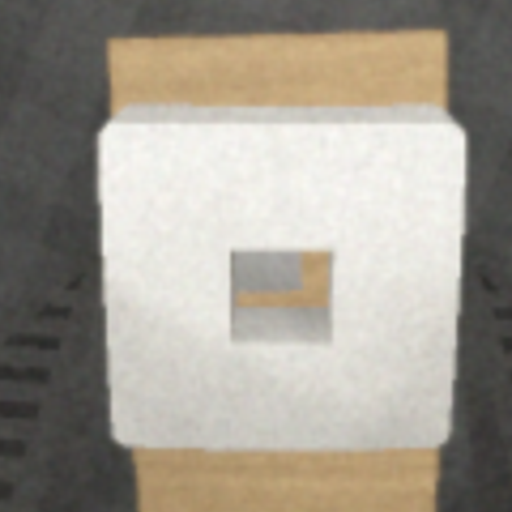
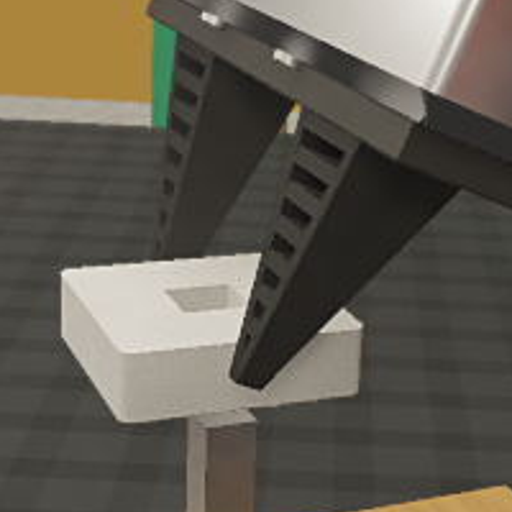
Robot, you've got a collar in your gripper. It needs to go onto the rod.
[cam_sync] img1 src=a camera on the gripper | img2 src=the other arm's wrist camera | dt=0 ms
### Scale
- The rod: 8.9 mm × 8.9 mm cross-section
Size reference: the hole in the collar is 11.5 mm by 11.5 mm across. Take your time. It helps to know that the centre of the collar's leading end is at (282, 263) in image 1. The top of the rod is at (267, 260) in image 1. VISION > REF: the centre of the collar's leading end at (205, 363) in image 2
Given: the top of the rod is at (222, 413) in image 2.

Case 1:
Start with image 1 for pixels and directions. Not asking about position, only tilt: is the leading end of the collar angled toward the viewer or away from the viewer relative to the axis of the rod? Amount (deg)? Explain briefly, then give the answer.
Leading end at (282, 263)
10 mm back along its center line: (281, 292)
If it were straight, that would be at (281, 292)
The difference has a component of 0.0 px away from the viewer
At about 8.11 px/mm, that's 0.0 / 8.11 = 0.0 mm
Its tail end leans asin(0.0 / 10) = 0° that way
Answer: 0°
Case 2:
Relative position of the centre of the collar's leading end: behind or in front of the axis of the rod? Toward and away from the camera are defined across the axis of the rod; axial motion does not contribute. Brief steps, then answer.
Image 1: leading end at (282, 263), rod at (267, 260)
Image 2: leading end at (205, 363), rod at (222, 413)
Let g be the gap along the axis, d the offset away from image 1's camera, and s the offset to the right in image 1
s ≈ 1.8 mm
In image 1 it looks 0.3 mm out along the axis: 0.33 g + 0.94 d - 0.02 s = 0.3
In image 2 it looks 8.4 mm out along the axis: 0.91 g + 0.13 d + 0.39 s = 8.4
Solving: g = 8.9 mm, d = -2.8 mm
Answer: In front
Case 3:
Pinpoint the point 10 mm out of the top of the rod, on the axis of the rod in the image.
(266, 287)
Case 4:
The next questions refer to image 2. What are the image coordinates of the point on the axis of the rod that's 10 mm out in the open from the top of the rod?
(224, 358)
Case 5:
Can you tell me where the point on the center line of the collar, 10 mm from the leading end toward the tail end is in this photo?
(206, 307)
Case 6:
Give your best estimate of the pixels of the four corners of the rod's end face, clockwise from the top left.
(188, 406), (237, 400), (256, 420), (206, 427)
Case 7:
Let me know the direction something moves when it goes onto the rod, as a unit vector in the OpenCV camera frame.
[-0.06, 0.95, 0.30]
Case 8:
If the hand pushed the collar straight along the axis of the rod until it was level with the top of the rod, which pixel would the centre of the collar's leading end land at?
(204, 411)
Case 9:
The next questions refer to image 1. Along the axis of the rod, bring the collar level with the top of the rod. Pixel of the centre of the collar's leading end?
(282, 241)
